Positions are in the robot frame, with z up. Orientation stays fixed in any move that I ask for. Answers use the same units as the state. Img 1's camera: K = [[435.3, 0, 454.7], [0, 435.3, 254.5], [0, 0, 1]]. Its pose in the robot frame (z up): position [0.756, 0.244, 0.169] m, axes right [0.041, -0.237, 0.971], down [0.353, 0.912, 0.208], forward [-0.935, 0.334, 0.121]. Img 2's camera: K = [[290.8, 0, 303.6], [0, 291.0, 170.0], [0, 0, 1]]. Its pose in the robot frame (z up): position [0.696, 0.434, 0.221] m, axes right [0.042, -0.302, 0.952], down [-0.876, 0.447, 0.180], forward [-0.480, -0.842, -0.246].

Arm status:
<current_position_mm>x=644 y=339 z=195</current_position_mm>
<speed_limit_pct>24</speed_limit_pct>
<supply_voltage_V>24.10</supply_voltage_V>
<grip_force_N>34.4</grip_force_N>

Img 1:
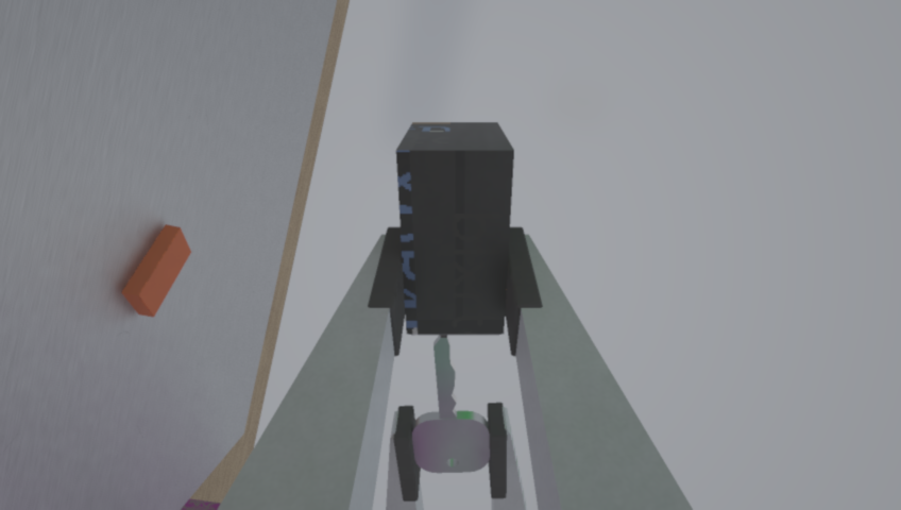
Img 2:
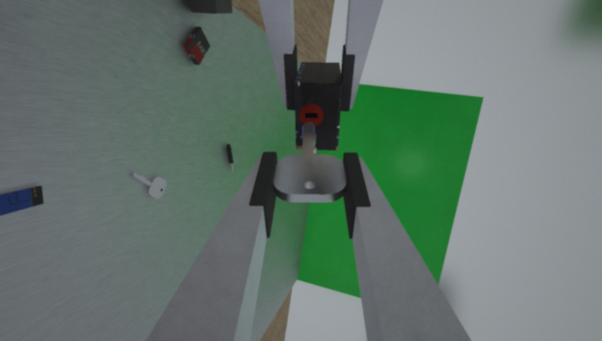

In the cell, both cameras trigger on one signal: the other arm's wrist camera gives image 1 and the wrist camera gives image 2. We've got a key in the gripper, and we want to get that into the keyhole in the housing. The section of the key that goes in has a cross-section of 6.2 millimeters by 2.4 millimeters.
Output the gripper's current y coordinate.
339
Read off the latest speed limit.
24%
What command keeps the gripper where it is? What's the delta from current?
x=0 y=0 z=0
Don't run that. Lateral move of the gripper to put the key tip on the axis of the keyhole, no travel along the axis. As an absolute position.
x=644 y=339 z=195
